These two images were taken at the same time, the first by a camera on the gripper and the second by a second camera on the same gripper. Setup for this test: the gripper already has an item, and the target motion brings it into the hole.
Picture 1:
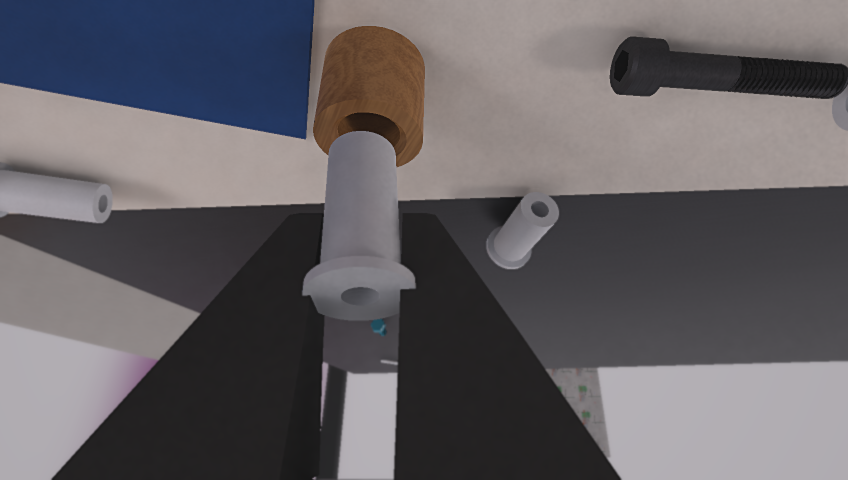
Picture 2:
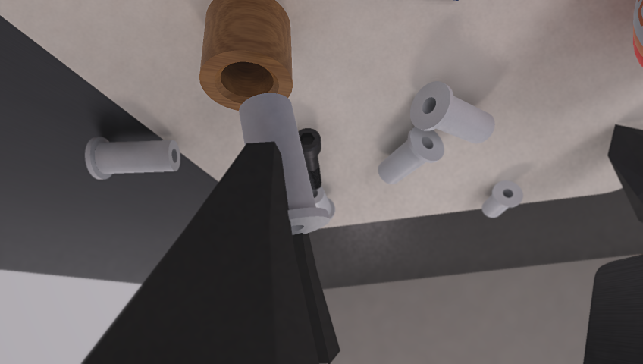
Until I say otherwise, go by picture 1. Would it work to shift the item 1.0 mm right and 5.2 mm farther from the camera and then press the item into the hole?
Not yet. Tilt the item's tail end 3° left and 10° farther from the camera, pivoting on its leading end. Then make that move, and guide it straight in.
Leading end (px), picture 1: [362, 156]
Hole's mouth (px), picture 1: [368, 138]
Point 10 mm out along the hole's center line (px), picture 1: [365, 175]
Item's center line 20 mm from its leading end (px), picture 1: [361, 233]
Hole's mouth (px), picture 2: [247, 85]
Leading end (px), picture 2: [265, 109]
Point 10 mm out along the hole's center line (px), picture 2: [246, 115]
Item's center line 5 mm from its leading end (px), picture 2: [269, 125]
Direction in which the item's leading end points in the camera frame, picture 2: [-0.23, -0.92, 0.33]
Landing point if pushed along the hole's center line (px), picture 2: [265, 82]
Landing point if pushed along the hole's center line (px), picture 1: [365, 123]
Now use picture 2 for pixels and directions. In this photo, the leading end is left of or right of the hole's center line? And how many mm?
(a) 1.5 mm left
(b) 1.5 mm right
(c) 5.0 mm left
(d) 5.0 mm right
d
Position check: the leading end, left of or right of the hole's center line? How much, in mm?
5.0 mm right
